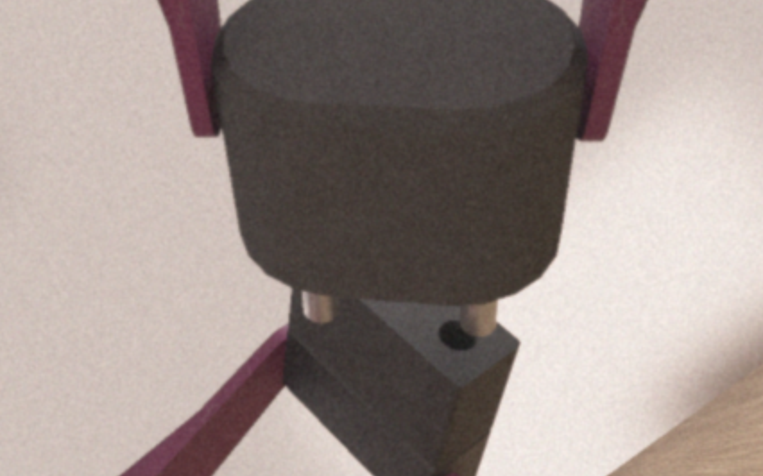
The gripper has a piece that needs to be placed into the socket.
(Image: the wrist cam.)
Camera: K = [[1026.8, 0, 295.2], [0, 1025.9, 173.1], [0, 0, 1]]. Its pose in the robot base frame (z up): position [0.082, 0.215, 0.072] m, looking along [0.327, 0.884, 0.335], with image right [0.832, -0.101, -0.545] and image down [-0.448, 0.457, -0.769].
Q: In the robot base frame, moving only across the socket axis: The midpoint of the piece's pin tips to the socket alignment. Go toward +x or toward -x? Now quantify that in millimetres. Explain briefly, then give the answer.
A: Move to the right ≈ -0.1 mm, along [0.68, -0.12, -0.72]
Move further from the camera ≈ 6.4 mm, along [0.71, 0.34, 0.61]
x: -0.1 × 0.68 + 6.4 × 0.71 = 4.5 mm
Answer: +x, 4.5 mm
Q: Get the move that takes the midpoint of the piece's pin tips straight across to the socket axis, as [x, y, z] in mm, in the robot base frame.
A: [4.5, 2.2, 4.0]
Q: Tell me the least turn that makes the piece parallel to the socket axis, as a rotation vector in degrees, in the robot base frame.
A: [3, 3, 8]
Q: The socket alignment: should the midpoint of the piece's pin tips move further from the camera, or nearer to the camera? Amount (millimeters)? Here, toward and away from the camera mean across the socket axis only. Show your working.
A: Leading end at [399, 317], socket at [403, 288]
Gap along the axis ≈ 1.6 mm
Pushed straight in, it lands at [397, 326]
Its miss has a component of 38.1 px nearer to the camera
Scale that way ≈ 5.94 px/mm
Offset = 38.1 / 5.94 = 6.4 mm
Answer: Further, 6.4 mm
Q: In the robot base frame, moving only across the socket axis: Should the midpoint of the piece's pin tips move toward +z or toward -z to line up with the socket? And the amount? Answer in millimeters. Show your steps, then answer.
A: Move to the right ≈ -0.1 mm, along [0.68, -0.12, -0.72]
Move further from the camera ≈ 6.4 mm, along [0.71, 0.34, 0.61]
z: -0.1 × -0.72 + 6.4 × 0.61 = 4.0 mm
Answer: +z, 4.0 mm
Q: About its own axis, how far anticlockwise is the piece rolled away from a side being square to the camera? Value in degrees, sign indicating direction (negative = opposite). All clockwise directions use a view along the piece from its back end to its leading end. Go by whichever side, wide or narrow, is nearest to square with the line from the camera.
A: -6
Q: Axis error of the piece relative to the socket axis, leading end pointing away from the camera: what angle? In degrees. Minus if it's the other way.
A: 4
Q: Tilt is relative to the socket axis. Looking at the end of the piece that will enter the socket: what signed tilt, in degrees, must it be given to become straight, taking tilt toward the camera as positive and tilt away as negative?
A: 4°
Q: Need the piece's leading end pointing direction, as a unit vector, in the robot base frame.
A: [-0.03, 0.93, -0.37]
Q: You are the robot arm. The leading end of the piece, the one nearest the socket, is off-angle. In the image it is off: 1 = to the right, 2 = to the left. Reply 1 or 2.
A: 1
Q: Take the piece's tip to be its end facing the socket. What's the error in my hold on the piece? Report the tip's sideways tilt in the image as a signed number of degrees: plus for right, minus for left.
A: 8°
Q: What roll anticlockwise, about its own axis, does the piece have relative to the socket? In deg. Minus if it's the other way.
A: 40
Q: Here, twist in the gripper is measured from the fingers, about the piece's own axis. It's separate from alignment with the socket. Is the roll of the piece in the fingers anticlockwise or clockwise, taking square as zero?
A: Clockwise
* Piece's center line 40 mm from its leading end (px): [395, 55]
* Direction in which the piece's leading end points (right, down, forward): [0.08, 0.72, 0.69]
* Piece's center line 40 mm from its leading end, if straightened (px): [454, 46]
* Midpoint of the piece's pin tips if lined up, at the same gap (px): [405, 280]
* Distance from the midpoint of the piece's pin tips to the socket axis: 6.4 mm
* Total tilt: 9 degrees
